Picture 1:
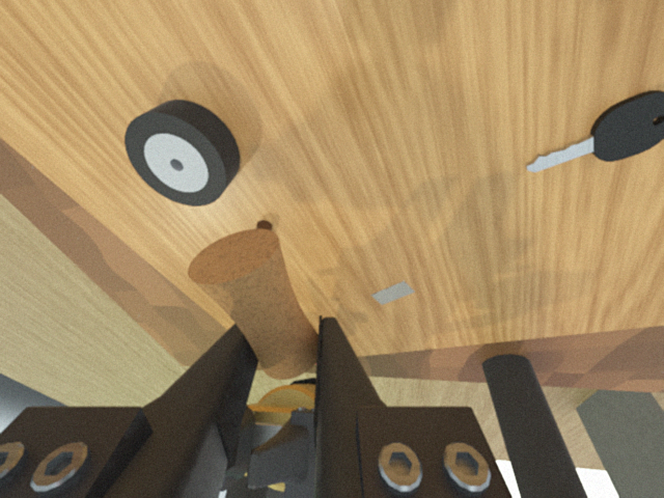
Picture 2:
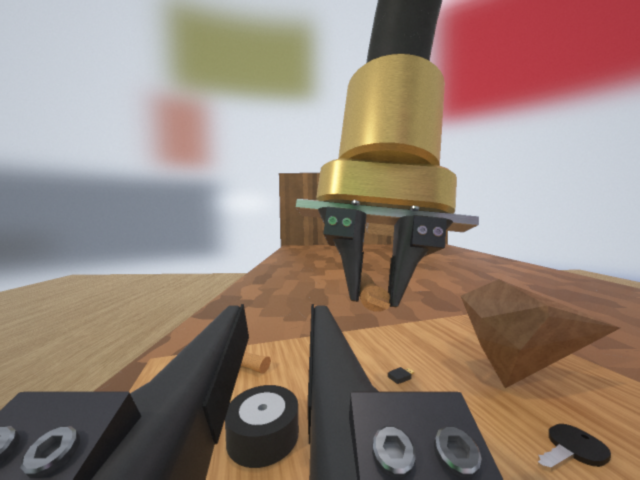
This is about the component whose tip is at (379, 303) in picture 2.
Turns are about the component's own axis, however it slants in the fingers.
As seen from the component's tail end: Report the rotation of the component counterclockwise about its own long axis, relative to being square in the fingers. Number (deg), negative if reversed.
16
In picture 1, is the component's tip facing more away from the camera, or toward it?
away
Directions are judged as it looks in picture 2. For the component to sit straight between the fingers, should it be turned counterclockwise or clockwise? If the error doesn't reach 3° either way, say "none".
counterclockwise
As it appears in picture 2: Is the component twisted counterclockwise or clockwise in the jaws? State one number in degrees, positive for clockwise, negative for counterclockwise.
16
